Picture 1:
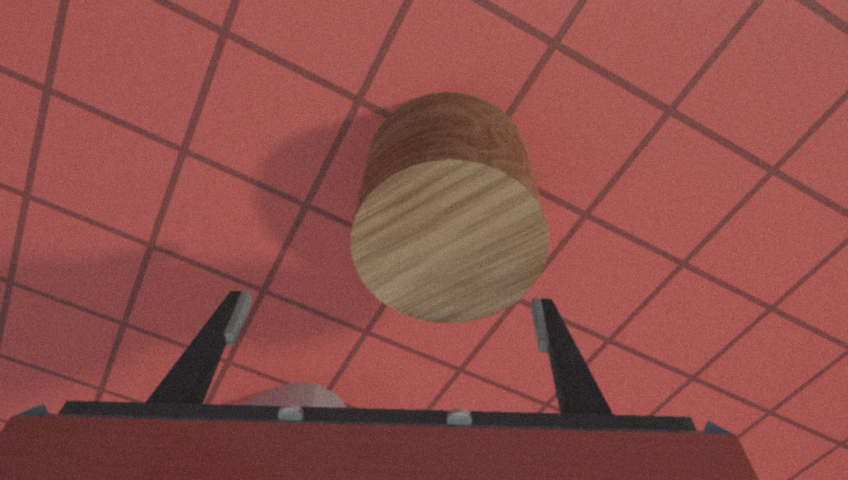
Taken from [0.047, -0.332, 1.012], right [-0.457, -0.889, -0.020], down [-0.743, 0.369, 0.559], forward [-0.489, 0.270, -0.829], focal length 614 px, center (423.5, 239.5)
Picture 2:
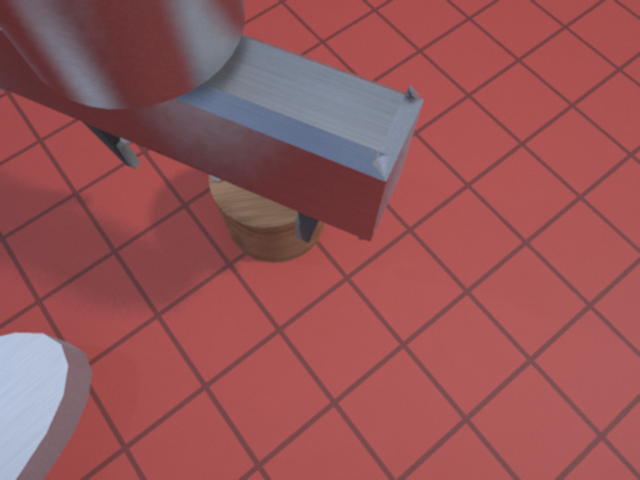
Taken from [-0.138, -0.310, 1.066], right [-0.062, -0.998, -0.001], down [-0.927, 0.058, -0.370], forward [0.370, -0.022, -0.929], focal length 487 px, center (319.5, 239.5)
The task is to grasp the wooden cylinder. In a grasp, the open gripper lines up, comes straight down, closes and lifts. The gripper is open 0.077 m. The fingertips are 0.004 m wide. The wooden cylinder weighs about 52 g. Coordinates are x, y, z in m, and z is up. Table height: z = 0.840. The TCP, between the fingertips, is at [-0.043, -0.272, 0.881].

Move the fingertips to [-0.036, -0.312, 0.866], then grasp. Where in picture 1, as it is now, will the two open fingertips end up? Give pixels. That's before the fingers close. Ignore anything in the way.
[368, 191] and [651, 197]

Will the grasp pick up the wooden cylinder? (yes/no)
no
